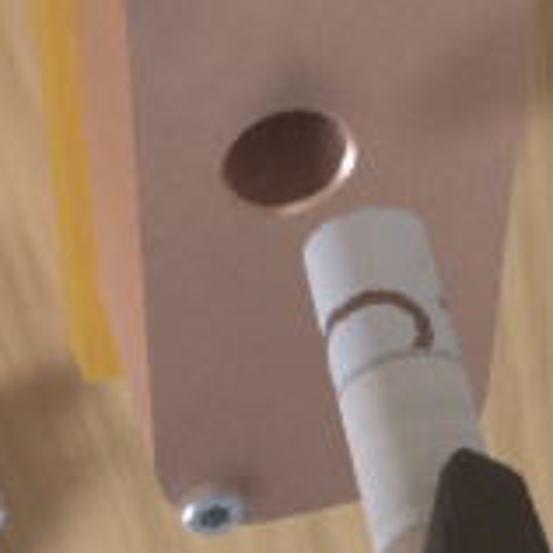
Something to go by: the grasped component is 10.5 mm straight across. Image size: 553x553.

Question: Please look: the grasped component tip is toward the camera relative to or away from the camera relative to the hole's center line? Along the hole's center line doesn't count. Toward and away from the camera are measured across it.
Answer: Away
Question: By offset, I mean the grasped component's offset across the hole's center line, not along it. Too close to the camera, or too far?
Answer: Too far.
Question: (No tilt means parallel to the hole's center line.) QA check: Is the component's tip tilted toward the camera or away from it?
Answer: The tip is tilted 9° toward the camera.
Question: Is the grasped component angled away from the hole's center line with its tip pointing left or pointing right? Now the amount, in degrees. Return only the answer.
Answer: 8° right
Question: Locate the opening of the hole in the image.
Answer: x=288, y=163
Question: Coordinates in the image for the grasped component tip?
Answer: x=363, y=241
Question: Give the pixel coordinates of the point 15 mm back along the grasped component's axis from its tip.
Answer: x=402, y=389
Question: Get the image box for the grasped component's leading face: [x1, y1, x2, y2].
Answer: [305, 205, 420, 276]
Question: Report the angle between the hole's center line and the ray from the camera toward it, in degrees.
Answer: 43
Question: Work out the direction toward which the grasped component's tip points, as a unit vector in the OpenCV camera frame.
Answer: [-0.23, -0.80, 0.55]
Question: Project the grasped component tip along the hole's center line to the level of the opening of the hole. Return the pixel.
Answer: x=329, y=169
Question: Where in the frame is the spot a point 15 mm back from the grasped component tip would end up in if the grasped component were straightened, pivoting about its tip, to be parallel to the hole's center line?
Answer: x=420, y=365
